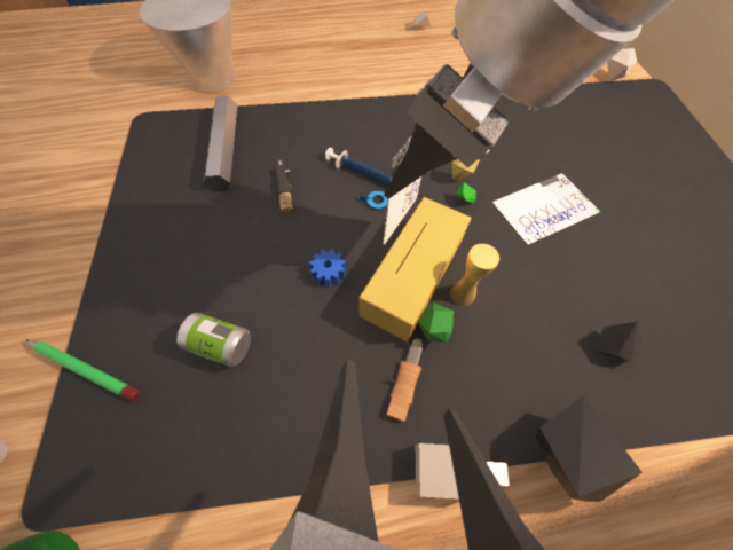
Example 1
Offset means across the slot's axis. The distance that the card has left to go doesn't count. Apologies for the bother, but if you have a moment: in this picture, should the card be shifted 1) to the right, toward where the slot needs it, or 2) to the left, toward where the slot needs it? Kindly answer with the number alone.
1
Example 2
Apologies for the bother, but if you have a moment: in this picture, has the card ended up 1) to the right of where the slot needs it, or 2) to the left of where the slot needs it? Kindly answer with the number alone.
2
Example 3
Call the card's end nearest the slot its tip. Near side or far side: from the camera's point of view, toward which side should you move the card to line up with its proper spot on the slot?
Near side
